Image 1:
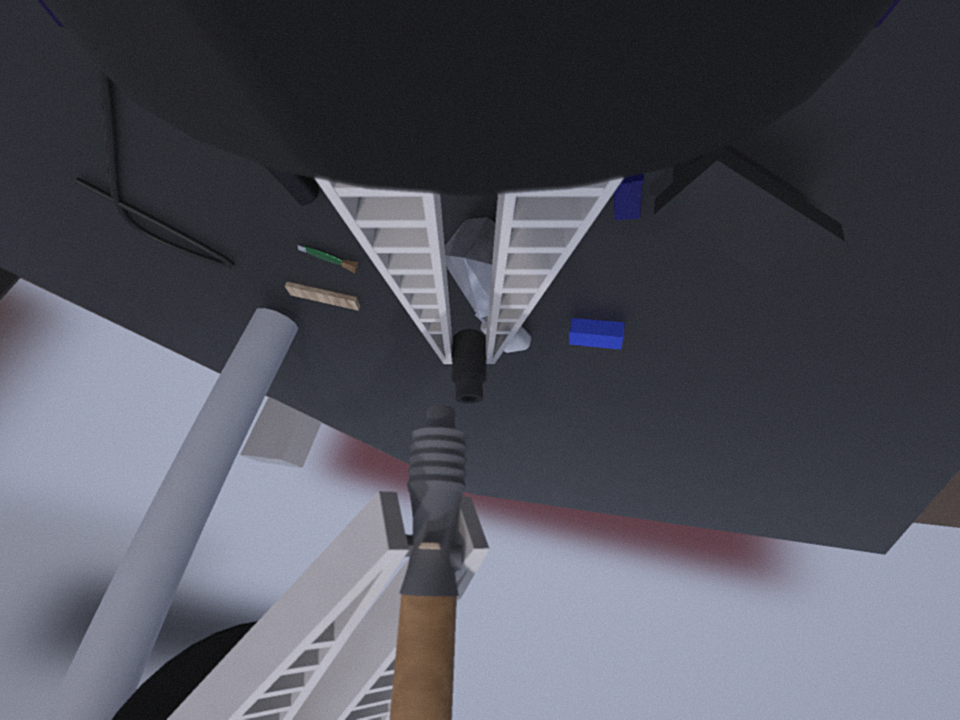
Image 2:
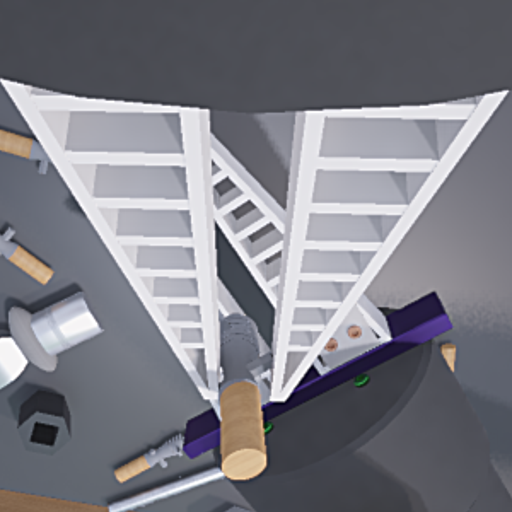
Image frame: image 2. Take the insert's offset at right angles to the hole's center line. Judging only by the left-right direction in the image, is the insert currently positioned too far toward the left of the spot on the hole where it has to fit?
No
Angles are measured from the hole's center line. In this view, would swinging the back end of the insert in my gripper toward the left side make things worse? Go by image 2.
No
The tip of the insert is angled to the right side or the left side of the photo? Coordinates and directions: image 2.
It is angled to the left side.
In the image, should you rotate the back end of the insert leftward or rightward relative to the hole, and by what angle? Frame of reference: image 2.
Leftward, 2°
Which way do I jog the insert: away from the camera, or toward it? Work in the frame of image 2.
toward
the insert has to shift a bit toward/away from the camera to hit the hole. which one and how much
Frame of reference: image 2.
toward, 34.4 mm
